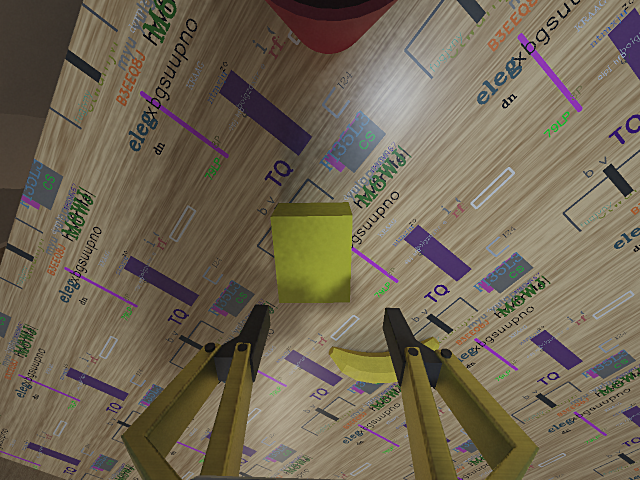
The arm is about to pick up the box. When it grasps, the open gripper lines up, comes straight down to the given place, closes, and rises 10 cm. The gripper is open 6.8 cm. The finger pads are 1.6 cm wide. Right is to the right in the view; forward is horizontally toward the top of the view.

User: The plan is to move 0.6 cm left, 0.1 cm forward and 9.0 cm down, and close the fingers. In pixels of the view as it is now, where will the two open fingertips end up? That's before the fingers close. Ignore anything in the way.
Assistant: [282, 249] and [356, 250]

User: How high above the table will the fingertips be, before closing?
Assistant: 1.7 cm

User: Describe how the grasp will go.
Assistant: A finger hits the box on the way in.
